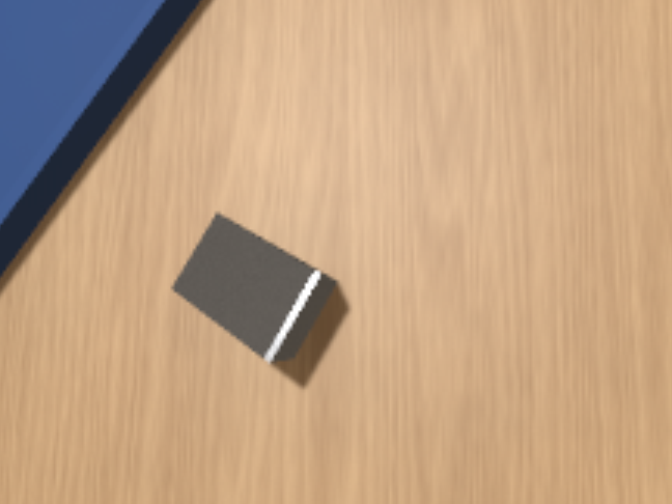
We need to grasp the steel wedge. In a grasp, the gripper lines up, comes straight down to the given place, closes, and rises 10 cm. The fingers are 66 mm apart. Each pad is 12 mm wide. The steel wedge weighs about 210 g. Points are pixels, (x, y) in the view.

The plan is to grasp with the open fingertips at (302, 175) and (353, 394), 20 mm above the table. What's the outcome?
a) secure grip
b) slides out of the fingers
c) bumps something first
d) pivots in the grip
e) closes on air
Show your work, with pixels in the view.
Way in: clear.
The fingers overlap it by 21 mm from their tips.
They meet a corner or a slope.
That's too steep for friction to hold.
Answer: b
